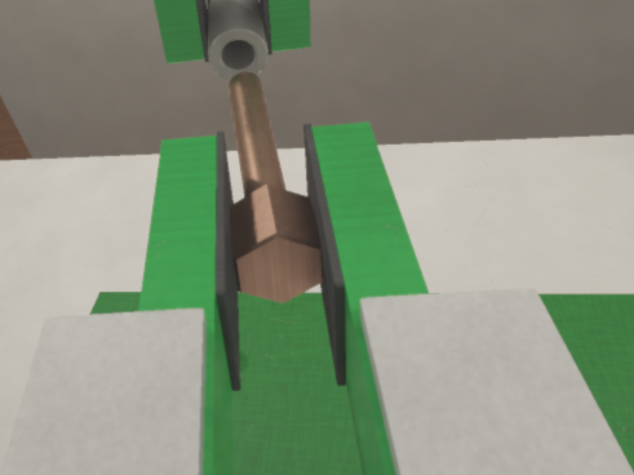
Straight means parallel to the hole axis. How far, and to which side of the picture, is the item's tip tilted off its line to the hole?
2° to the left
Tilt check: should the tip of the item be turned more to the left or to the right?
right
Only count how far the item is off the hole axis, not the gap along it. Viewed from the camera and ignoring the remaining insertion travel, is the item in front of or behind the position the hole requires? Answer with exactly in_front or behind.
behind
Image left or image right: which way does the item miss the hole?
Image right
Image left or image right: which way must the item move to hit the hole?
Image left
